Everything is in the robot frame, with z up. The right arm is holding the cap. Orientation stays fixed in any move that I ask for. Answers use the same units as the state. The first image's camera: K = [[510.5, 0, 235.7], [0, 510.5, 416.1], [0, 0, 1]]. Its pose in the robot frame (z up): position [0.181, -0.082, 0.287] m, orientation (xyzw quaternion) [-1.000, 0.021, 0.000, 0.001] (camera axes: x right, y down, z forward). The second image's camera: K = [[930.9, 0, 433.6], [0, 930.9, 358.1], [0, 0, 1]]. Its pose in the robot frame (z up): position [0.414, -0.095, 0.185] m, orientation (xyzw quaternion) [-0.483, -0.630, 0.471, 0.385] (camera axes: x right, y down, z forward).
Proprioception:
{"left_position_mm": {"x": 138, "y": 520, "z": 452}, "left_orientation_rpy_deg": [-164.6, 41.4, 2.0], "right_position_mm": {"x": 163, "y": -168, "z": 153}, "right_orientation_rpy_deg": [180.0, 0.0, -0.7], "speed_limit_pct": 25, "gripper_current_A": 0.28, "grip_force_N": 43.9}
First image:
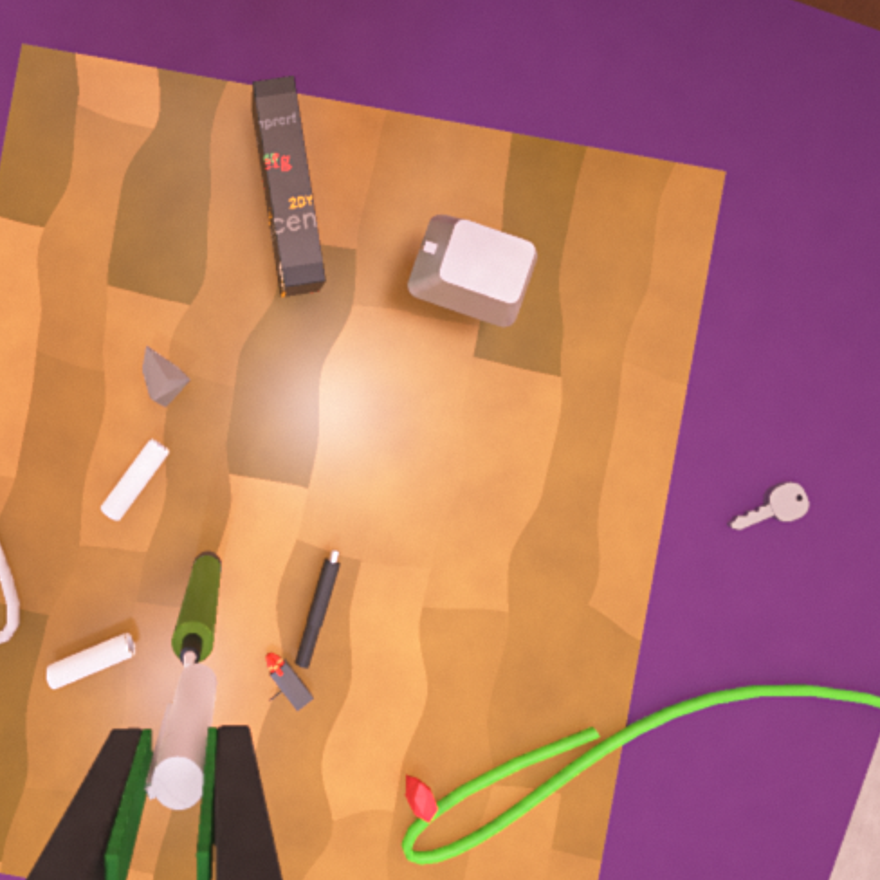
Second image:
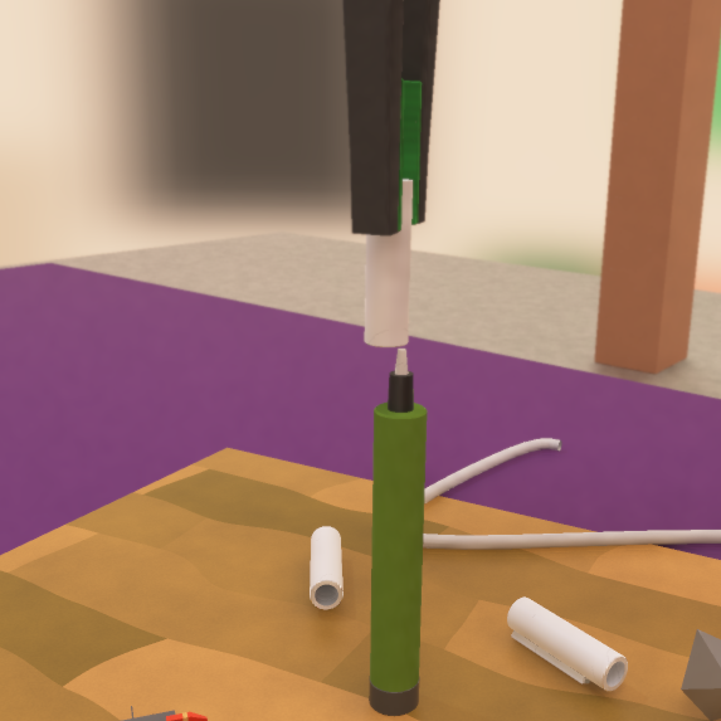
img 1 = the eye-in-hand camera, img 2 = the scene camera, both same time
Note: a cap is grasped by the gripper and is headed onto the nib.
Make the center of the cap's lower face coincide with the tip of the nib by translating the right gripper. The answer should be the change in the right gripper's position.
{"x": -3, "y": 4, "z": -2}

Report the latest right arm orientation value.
[180.0, 0.0, -0.7]
